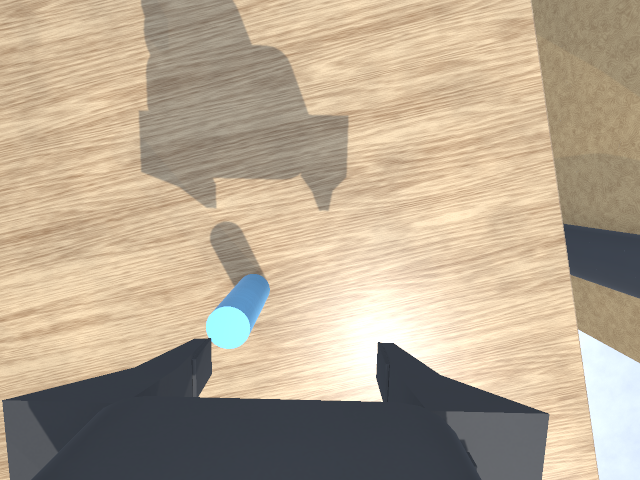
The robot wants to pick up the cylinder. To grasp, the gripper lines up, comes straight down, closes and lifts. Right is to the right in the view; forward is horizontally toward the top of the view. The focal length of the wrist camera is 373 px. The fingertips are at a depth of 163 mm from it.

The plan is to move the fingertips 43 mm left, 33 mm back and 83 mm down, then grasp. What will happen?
The fingers miss it, and close on air.

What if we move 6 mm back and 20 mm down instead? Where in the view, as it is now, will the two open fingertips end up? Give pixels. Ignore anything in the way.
[224, 349] and [370, 353]

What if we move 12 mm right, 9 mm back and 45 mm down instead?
[256, 335] and [385, 338]
